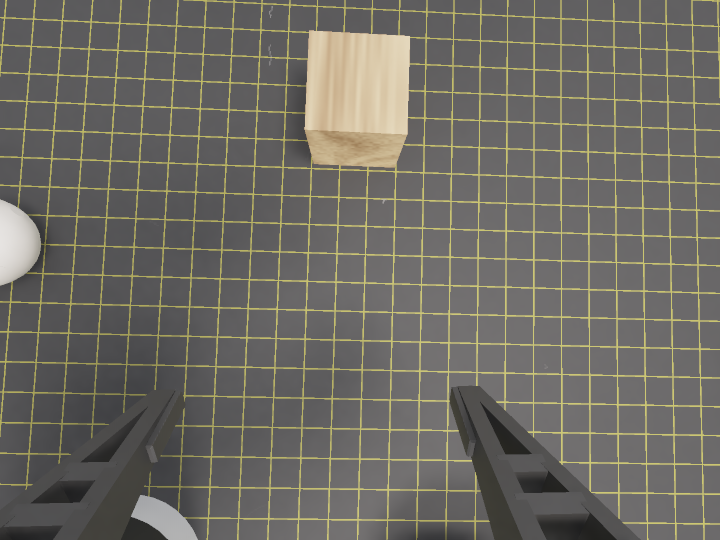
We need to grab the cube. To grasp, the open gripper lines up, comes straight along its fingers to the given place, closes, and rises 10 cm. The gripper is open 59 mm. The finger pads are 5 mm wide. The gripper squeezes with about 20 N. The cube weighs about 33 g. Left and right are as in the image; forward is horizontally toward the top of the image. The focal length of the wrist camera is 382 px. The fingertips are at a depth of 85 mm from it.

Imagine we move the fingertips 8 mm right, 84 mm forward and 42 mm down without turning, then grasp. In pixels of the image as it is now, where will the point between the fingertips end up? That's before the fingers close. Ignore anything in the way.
(352, 114)

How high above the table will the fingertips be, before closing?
46 mm

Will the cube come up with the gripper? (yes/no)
no
